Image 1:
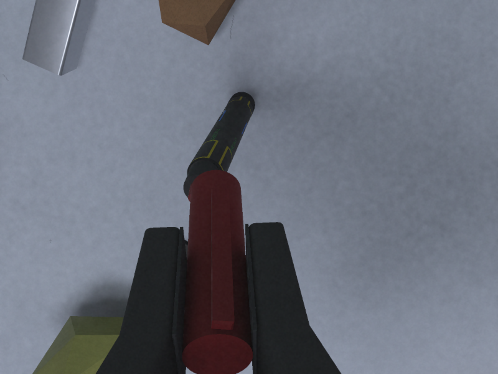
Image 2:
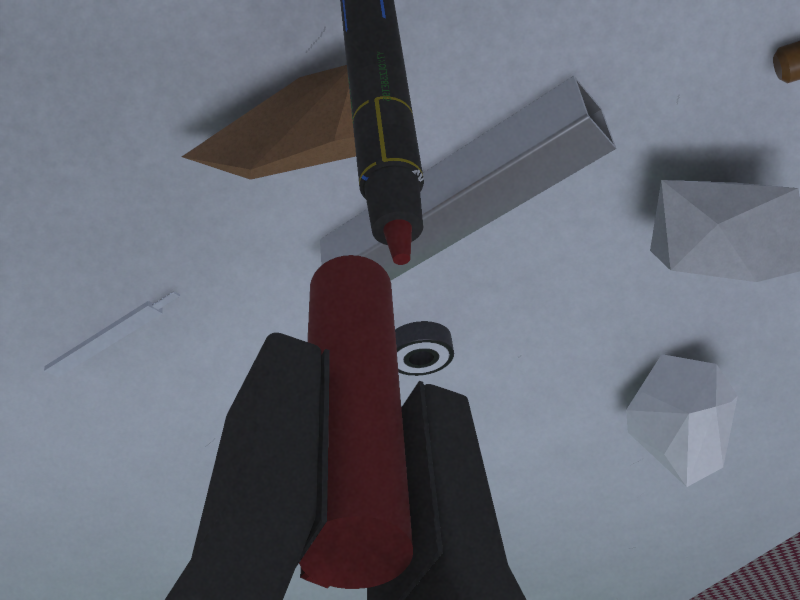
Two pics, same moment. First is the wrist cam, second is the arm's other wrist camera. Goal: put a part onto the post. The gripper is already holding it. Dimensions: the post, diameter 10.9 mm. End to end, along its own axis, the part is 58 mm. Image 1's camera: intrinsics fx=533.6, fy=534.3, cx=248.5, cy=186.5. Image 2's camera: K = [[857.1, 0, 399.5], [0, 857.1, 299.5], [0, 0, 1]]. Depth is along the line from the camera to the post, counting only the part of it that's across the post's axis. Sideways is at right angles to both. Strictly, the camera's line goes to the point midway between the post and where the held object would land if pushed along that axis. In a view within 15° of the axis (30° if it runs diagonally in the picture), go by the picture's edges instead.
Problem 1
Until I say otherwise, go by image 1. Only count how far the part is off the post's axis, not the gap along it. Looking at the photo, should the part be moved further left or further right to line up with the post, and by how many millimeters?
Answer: Further left, 5.0 mm

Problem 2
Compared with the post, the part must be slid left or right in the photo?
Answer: Left

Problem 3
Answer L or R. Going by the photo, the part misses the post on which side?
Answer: R

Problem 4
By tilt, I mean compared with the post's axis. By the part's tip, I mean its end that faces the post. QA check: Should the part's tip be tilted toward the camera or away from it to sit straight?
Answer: The tip should be tilted 8° away from the camera.

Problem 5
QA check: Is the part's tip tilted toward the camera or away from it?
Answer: The tip is tilted 8° toward the camera.

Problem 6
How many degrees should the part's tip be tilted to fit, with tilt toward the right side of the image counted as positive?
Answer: 15°

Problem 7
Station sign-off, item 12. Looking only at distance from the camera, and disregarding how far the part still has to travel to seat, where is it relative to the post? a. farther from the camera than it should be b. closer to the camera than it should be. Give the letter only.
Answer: b
